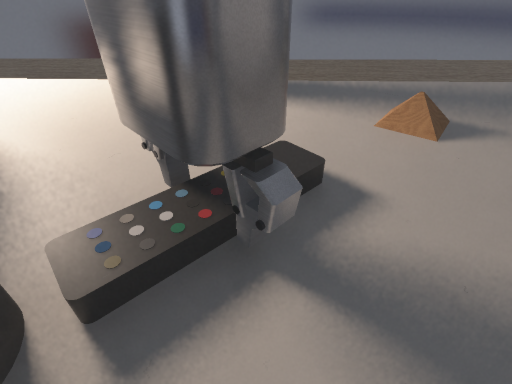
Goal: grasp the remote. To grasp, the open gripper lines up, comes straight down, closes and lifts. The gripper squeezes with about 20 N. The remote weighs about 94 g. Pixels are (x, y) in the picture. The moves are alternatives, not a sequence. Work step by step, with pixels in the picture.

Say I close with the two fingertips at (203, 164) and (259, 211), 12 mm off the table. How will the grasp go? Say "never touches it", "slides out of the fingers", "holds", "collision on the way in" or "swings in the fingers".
Way in: clear.
The fingers overlap it by 5 mm from their tips.
Width at the pads: 43 mm
Once gripped, the pads press on it about 5° from head-on.
Weight: about 94 g
Center of mass: (212, 206), 17 mm horizontally from the middle of where it's gripped
The pads can hold that.
Answer: holds

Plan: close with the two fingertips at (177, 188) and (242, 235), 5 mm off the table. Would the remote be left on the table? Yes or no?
Way in: clear.
The fingers overlap it by 13 mm from their tips.
Width at the pads: 43 mm
Once gripped, the pads press on it head-on.
Weight: about 94 g
Center of mass: (212, 206), 1 mm horizontally from the middle of where it's gripped
The pads can hold that.
Answer: No

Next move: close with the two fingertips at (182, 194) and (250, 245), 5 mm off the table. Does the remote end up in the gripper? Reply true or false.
Way in: clear.
The fingers overlap it by 13 mm from their tips.
Width at the pads: 43 mm
Once gripped, the pads press on it head-on.
Weight: about 94 g
Center of mass: (212, 206), 4 mm horizontally from the middle of where it's gripped
The pads can hold that.
Answer: true

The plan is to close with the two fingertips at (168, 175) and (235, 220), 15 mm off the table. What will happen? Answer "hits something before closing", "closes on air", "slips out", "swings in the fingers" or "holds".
Way in: clear.
The fingers overlap it by 3 mm from their tips.
Width at the pads: 43 mm
Once gripped, the pads press on it head-on.
Weight: about 94 g
Center of mass: (212, 206), 3 mm horizontally from the middle of where it's gripped
The pads can hold that.
Answer: holds

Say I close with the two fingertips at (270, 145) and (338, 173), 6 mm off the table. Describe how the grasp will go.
Way in: clear.
The fingers overlap it by 11 mm from their tips.
They meet a corner or a slope.
That's too steep for friction to hold.
Answer: It slips out as the fingers close.

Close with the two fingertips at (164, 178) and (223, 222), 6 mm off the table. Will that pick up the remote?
Way in: a finger hits the remote at (212, 213).
Answer: No.

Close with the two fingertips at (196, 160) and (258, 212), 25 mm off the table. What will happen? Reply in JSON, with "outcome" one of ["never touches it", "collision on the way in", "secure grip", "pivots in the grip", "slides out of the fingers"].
Way in: clear.
Between the pads: nothing. They close 8 mm short of it.
Answer: {"outcome": "never touches it"}

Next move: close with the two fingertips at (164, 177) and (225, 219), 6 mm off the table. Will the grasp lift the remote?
Way in: a finger hits the remote at (215, 210).
Answer: No.
